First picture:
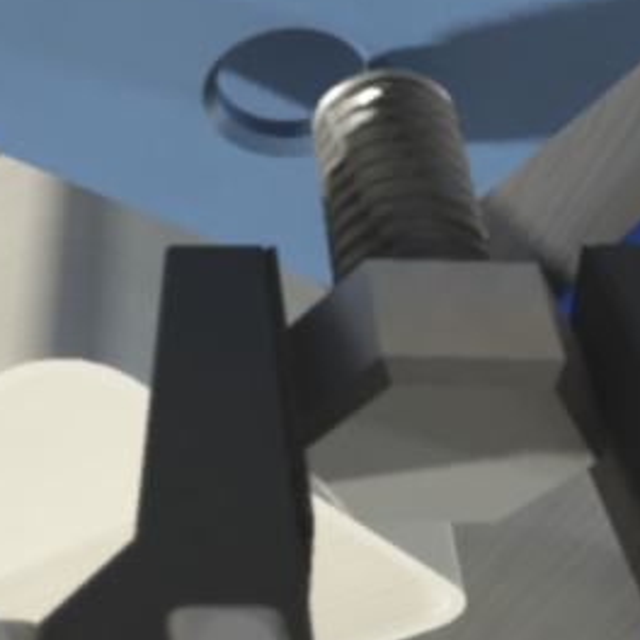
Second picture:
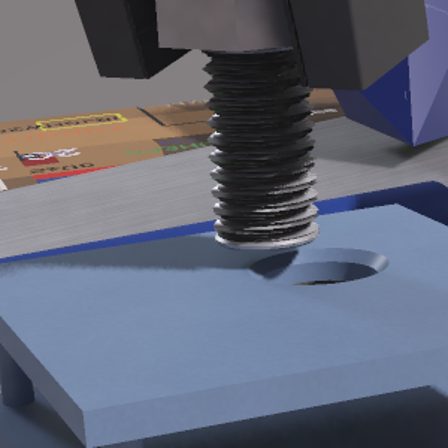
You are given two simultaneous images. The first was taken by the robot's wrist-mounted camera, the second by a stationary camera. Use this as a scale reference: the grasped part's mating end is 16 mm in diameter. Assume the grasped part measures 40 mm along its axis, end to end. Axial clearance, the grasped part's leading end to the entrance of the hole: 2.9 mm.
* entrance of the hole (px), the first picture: (293, 95)
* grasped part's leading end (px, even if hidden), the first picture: (382, 116)
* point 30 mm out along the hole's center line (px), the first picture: (320, 320)
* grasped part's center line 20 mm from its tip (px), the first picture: (410, 263)
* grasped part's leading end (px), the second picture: (267, 239)
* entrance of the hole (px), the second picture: (318, 265)
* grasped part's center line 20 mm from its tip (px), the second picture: (259, 103)
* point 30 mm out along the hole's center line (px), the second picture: (307, 56)
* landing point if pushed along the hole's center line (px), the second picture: (268, 258)
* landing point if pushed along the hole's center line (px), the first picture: (378, 98)

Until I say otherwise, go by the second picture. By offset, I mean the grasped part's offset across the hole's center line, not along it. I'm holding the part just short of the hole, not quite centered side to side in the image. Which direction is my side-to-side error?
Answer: Leftward.

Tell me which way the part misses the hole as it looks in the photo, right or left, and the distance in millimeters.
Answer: Left, 7.3 millimeters

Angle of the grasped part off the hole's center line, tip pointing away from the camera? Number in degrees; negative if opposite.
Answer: 0

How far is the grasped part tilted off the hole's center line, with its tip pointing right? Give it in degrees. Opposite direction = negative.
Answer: -1

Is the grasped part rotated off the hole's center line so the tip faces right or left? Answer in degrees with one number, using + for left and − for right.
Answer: +1

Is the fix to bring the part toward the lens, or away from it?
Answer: Toward the lens, 6.3 mm.

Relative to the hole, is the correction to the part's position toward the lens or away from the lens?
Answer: Toward the lens

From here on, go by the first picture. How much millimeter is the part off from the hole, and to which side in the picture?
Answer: 9.3 mm to the right

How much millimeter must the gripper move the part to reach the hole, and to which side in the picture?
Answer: 9.3 mm to the left
